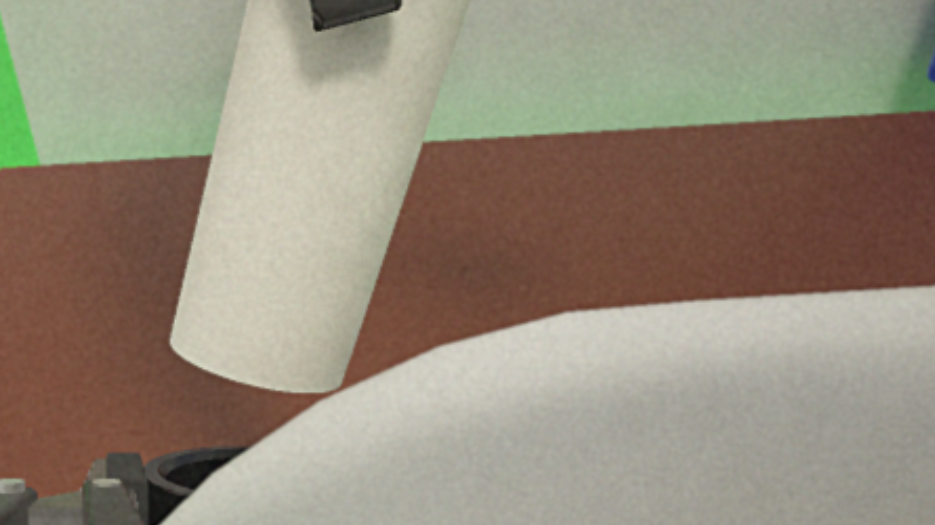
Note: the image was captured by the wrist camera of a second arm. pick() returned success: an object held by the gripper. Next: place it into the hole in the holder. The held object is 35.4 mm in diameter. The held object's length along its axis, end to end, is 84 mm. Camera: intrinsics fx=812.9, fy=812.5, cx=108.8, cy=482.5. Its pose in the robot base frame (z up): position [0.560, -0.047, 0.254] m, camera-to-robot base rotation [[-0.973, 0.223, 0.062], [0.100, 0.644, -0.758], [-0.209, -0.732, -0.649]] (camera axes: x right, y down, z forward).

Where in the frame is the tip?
(255, 358)
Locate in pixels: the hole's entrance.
(253, 470)
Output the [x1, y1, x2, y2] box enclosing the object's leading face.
[170, 329, 341, 393]
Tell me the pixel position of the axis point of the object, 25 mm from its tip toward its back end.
(290, 233)
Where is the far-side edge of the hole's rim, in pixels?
(253, 450)
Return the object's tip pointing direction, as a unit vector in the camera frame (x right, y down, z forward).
[-0.19, 0.88, 0.44]
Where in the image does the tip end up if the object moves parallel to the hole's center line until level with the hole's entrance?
(251, 470)
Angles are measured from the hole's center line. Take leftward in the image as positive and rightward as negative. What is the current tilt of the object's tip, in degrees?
13°
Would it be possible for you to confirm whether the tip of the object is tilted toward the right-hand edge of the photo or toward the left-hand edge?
It is tilted toward the left-hand edge.
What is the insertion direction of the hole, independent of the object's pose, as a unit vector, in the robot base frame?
[0.22, 0.42, -0.88]
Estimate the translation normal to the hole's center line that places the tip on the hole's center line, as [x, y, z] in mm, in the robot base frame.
[-0.4, -0.1, -0.1]
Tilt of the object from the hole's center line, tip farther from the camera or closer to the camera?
farther
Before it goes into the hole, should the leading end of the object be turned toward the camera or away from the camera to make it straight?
toward
